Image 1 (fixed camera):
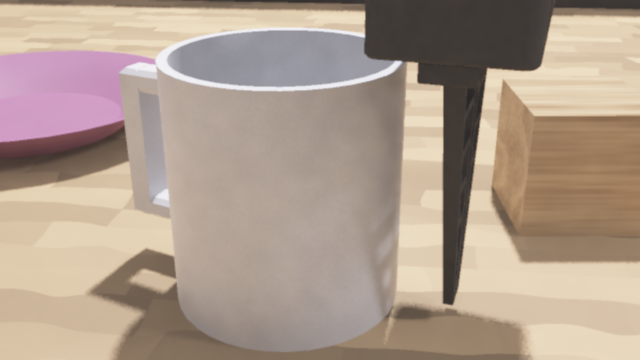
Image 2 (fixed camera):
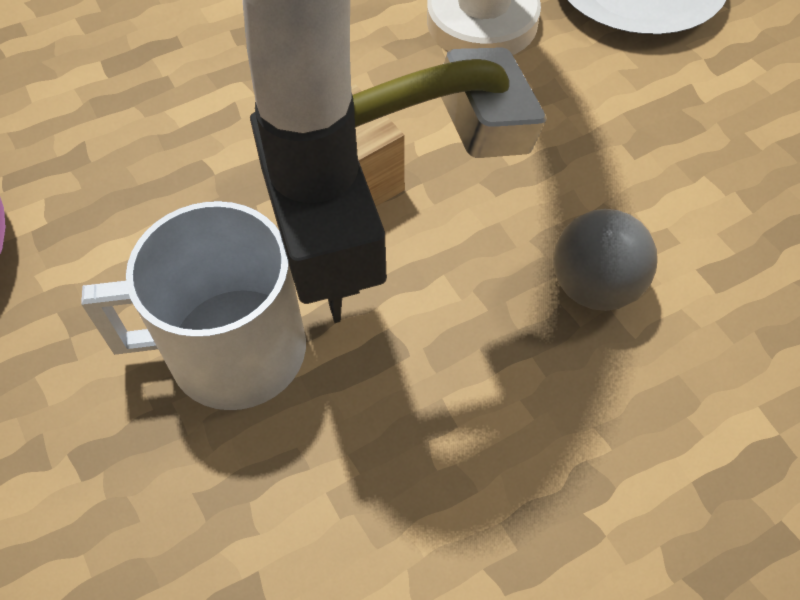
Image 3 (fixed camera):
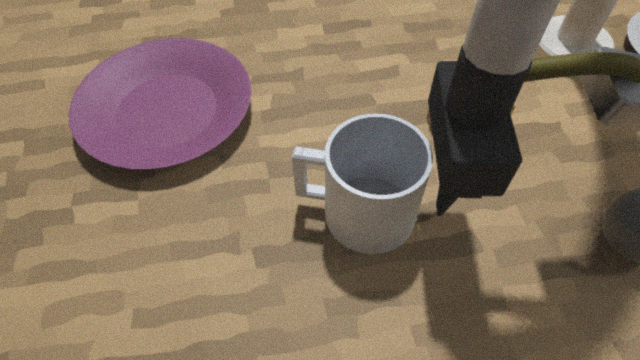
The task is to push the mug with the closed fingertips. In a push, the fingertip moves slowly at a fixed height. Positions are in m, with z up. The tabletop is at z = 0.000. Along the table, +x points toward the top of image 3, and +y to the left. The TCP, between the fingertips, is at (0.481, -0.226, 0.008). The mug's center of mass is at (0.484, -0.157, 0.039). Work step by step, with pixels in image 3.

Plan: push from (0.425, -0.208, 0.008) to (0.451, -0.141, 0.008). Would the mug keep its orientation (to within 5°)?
Center of mass: (366, 189)
Path: (426, 264) to (349, 239)
Looking along the push, its line passes 0.036 m left of the center of mass.
Pushing on the left turns it clockwise.
Answer: No
